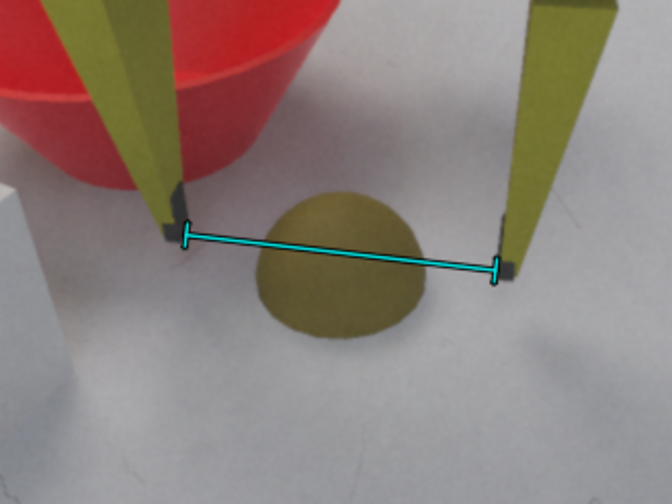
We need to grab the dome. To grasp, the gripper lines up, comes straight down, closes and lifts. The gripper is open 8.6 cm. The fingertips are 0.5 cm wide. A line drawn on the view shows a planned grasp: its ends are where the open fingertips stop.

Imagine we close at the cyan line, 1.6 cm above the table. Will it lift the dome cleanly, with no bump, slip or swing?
No
